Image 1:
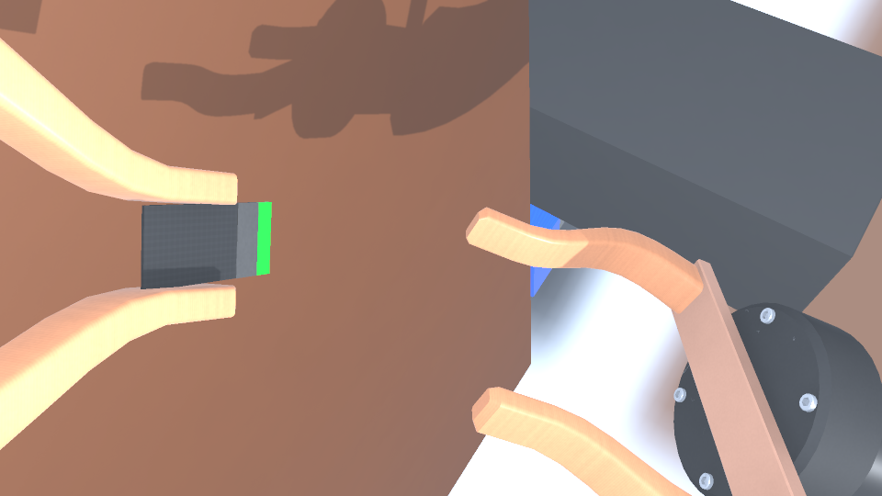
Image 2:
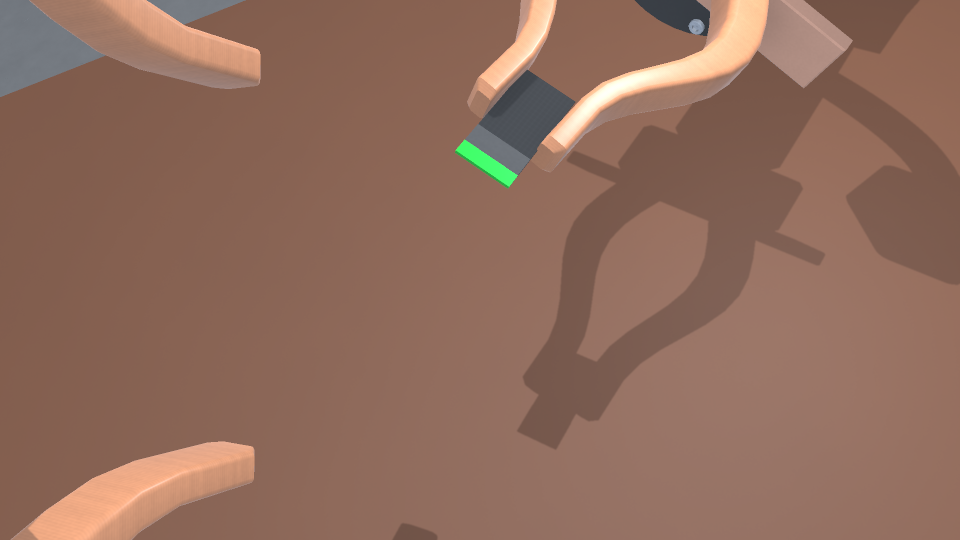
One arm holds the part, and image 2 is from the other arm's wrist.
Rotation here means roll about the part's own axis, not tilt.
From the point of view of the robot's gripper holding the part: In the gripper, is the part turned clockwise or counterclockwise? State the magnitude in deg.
clockwise, 5 deg
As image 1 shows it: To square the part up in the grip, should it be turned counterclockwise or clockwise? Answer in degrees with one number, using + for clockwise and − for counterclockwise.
-5
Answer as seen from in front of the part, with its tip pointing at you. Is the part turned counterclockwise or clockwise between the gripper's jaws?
counterclockwise
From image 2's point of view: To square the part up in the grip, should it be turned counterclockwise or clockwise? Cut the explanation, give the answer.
clockwise
